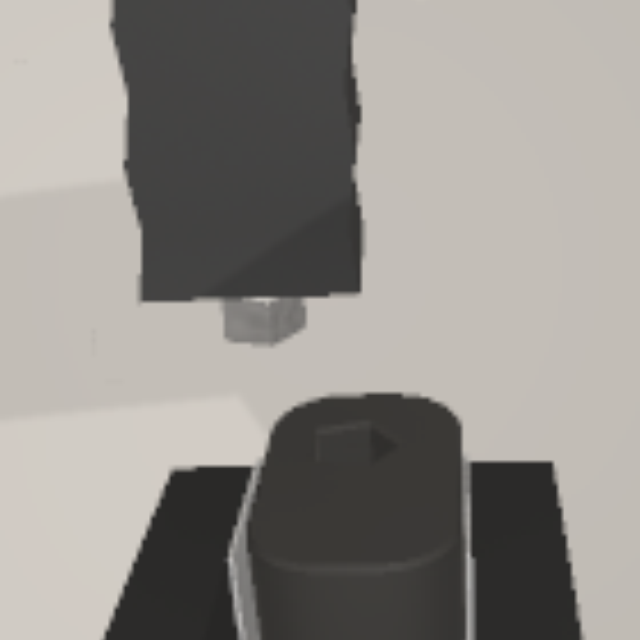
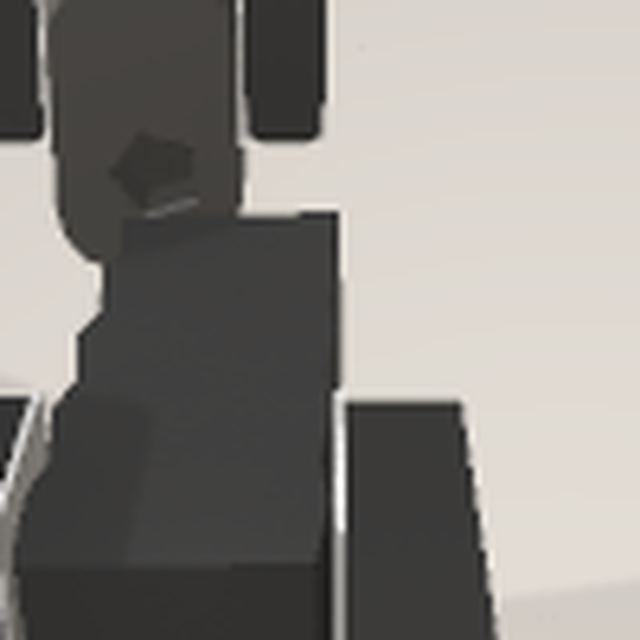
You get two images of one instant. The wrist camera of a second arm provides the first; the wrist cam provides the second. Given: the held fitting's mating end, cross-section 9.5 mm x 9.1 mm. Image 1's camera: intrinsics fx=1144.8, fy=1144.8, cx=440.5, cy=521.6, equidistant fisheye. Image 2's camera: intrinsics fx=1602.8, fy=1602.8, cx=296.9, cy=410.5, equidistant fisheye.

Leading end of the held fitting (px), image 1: [263, 330]
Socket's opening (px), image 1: [353, 443]
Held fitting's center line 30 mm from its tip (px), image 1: [246, 75]
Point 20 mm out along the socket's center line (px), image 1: [343, 279]
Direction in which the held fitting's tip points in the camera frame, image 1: [0.00, 0.83, 0.56]
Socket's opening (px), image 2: [155, 176]
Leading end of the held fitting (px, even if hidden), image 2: [239, 271]
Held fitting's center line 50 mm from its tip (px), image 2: [201, 497]
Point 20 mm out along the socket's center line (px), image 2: [138, 241]
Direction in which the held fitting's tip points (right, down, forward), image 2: [0.03, -0.47, 0.88]
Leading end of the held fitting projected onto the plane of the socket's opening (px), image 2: [243, 233]
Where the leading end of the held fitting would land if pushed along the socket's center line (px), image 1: [271, 414]
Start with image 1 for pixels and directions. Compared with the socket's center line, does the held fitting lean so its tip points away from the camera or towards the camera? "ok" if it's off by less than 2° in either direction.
ok
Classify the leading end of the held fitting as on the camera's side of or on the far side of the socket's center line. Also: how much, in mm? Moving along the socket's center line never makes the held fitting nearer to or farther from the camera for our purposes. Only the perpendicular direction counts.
Far side, 9 mm
